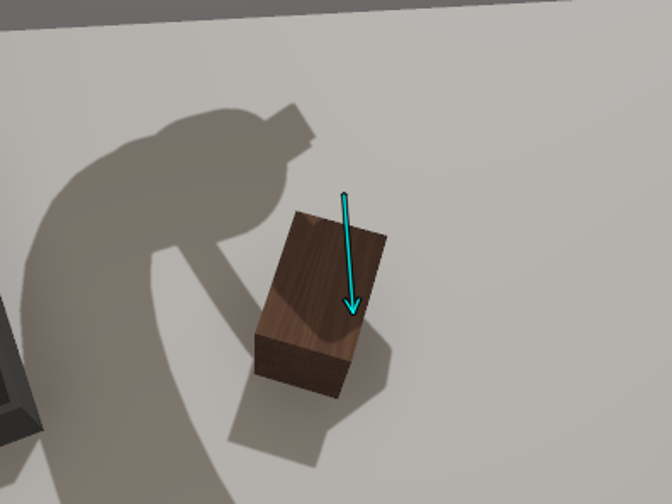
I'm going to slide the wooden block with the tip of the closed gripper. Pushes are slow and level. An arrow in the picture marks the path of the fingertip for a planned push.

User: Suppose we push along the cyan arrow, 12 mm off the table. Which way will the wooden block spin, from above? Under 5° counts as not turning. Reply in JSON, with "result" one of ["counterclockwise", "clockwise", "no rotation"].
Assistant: {"result": "clockwise"}
